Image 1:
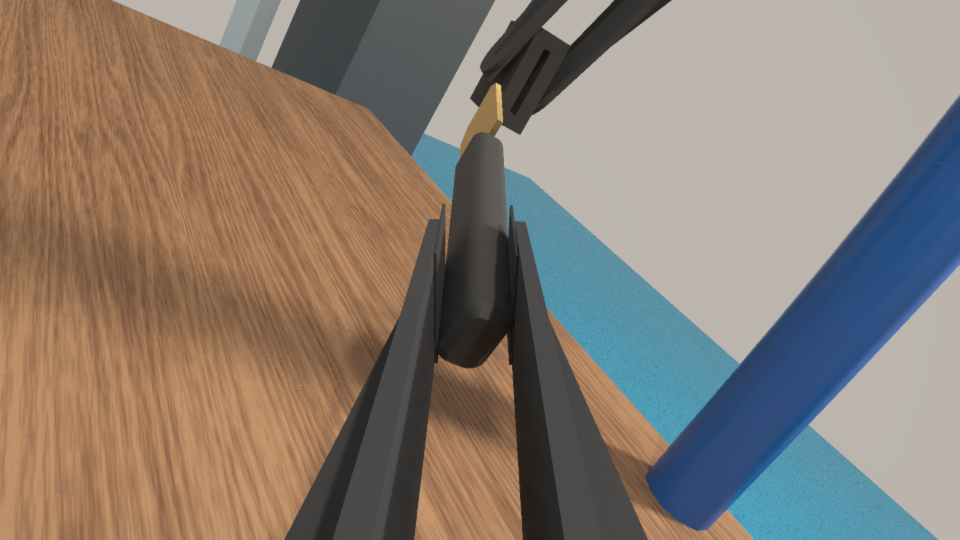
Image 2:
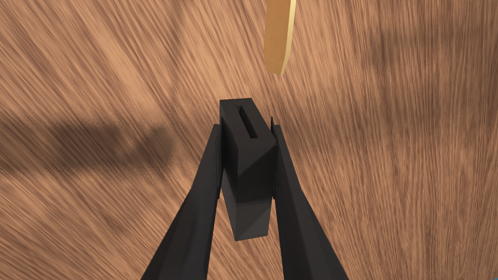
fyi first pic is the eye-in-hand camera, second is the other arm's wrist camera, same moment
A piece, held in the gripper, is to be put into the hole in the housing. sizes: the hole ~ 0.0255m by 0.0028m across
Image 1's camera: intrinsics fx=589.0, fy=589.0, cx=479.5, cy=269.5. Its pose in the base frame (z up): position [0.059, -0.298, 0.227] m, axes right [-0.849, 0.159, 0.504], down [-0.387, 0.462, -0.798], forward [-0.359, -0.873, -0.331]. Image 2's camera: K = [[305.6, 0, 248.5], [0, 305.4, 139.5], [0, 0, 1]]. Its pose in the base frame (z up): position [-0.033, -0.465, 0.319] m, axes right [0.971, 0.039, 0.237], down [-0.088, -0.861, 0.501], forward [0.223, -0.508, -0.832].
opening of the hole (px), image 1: (529, 82)
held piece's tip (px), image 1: (480, 107)
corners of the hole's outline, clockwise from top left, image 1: (544, 48), (551, 52), (515, 115), (509, 112)
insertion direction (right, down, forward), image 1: [-0.18, -0.42, 0.89]
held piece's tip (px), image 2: (273, 72)
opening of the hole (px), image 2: (245, 119)
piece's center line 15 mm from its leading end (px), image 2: (277, 33)
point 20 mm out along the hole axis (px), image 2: (248, 68)
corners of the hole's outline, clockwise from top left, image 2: (235, 104), (241, 104), (258, 137), (250, 138)
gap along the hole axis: 11.6 mm
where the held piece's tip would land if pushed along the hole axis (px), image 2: (271, 99)
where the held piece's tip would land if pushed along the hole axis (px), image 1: (474, 101)
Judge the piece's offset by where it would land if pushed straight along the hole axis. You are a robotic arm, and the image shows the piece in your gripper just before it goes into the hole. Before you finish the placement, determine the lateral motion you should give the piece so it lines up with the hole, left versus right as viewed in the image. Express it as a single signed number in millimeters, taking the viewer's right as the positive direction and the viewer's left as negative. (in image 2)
-9.4 mm
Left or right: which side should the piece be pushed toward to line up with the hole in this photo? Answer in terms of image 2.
left
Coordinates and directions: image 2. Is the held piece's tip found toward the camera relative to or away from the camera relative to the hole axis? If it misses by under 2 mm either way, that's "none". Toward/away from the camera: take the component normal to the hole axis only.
away
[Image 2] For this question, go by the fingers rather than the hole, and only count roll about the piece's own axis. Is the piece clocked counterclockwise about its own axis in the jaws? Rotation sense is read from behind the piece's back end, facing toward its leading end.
no
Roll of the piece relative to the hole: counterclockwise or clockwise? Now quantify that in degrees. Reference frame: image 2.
1° counterclockwise
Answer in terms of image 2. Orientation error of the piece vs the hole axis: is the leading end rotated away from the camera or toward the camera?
toward
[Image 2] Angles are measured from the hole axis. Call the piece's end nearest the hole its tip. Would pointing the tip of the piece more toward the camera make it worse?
Yes
